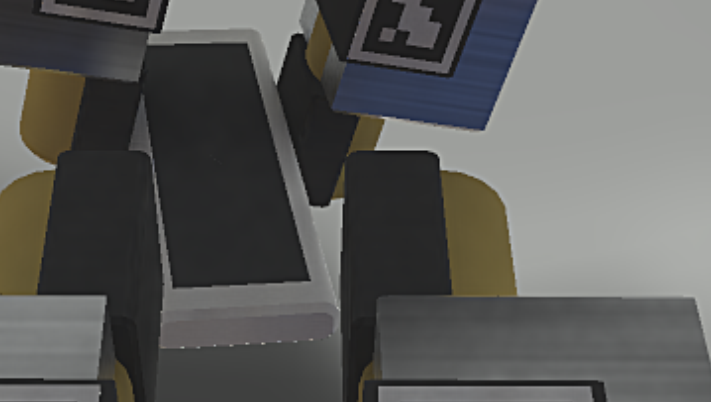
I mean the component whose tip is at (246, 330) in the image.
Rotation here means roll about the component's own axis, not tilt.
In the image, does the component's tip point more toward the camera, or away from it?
Toward

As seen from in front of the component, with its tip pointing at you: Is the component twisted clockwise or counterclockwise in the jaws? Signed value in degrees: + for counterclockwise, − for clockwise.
12

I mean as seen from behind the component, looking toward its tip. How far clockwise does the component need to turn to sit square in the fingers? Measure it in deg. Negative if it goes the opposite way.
-12

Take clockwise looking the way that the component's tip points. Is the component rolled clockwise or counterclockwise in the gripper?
Clockwise

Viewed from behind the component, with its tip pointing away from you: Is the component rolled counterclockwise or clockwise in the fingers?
Clockwise
